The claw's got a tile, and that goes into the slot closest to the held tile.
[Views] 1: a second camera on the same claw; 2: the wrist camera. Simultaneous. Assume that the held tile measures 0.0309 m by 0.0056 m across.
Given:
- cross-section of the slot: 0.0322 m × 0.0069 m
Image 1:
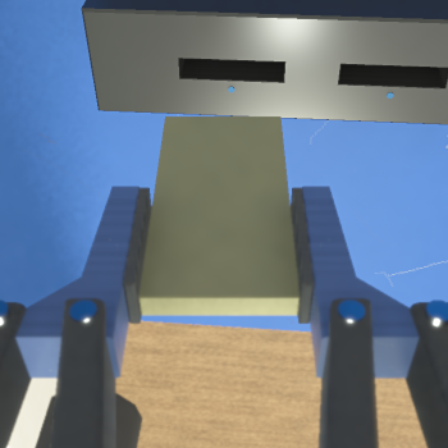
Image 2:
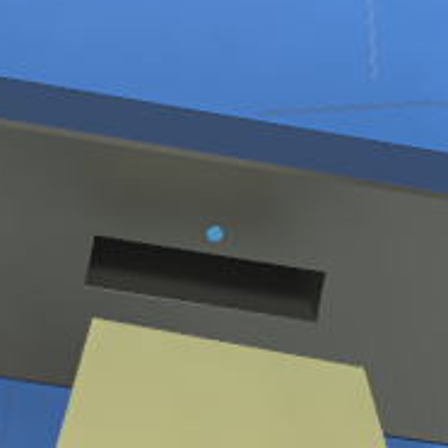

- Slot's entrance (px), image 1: (231, 70)
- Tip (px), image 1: (223, 124)
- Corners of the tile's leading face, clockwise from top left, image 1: (165, 115), (280, 115), (279, 133), (166, 133)
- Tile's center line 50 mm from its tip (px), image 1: (220, 256)
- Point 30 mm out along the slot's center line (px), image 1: (223, 126)
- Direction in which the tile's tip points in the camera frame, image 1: [0.00, -0.66, 0.75]
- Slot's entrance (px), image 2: (206, 279)
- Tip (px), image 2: (223, 367)
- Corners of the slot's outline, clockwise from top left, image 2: (94, 235), (325, 273), (316, 322), (85, 286)
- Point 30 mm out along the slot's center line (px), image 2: (222, 374)
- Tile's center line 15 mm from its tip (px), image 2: (224, 429)
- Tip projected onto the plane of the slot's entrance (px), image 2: (207, 277)
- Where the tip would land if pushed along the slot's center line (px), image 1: (231, 71)

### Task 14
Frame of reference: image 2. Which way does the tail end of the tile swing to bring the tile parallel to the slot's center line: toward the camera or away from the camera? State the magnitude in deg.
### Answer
Away, 1.1°
